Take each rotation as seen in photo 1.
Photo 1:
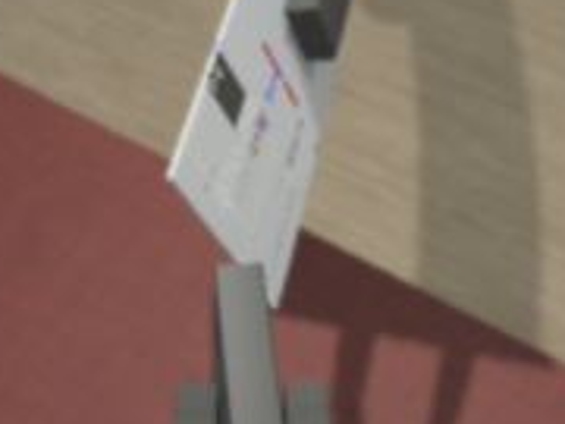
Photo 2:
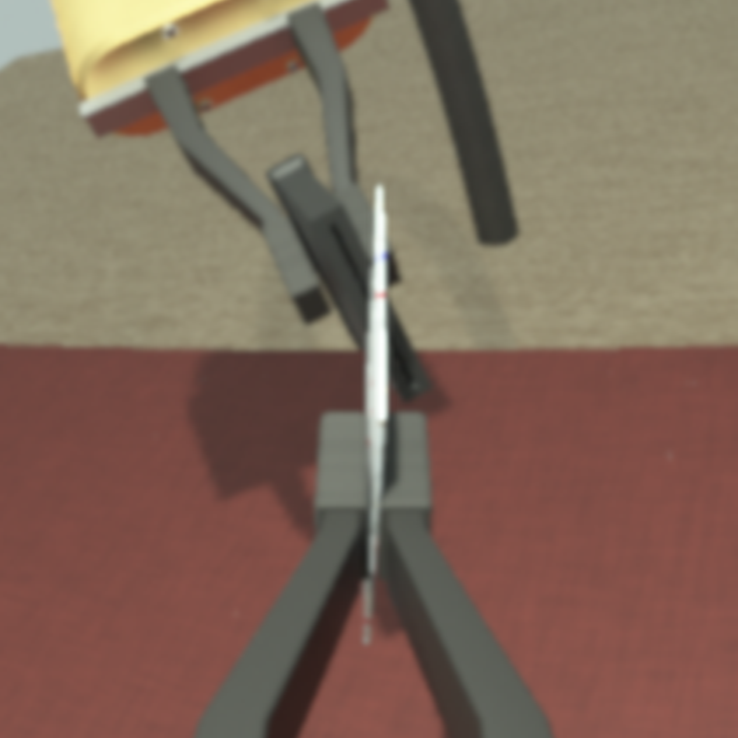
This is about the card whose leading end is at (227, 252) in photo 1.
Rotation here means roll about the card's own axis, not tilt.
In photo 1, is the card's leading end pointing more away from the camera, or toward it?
toward
